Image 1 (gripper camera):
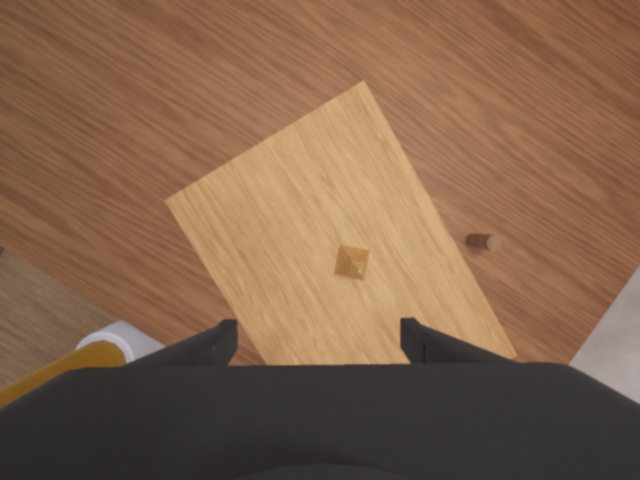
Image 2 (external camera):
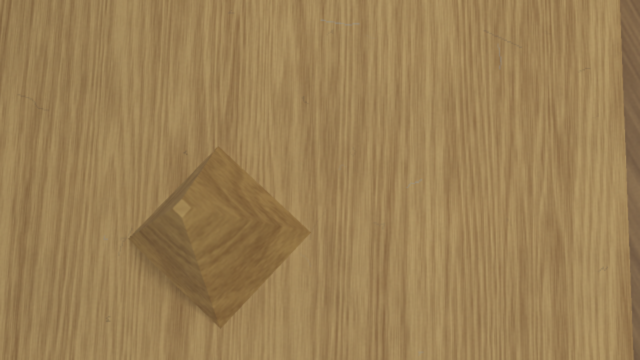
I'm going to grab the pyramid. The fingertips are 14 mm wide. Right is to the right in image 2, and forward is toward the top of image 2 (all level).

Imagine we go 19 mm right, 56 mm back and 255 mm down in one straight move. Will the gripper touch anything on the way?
No
